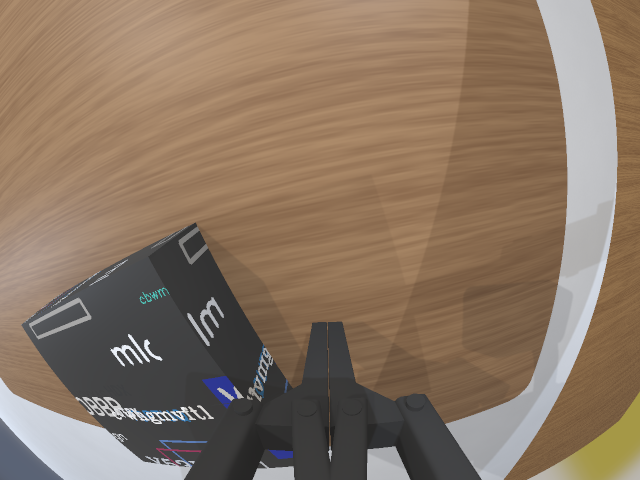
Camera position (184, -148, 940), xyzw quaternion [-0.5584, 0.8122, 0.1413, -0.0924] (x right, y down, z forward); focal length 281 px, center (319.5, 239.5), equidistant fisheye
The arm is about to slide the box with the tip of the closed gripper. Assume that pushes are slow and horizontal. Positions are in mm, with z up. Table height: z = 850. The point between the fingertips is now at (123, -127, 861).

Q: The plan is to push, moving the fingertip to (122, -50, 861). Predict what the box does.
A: It slides along with almost no turn.

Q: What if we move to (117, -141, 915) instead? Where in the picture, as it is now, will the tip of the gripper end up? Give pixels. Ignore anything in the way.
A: (397, 477)

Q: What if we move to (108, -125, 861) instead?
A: (335, 365)
